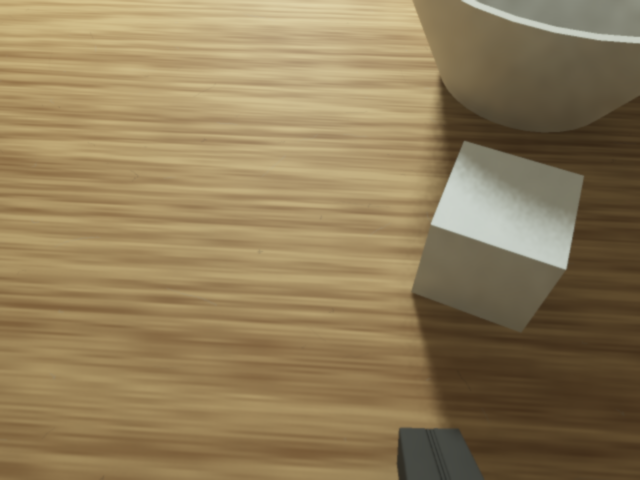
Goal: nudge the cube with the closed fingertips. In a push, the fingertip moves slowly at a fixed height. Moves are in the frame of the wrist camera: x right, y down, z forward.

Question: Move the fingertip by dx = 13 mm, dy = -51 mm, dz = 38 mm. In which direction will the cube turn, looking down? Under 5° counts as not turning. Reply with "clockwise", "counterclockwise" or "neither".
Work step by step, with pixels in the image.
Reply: The push goes from (427, 447) to (441, 263).
In the image, it goes mostly up.
The center of mass is at (492, 237). Projected to the push's height, it's at (484, 255).
The push's line passes left of the center of mass.
Pushing up, left of the center of mass, turns it clockwise.
Answer: clockwise
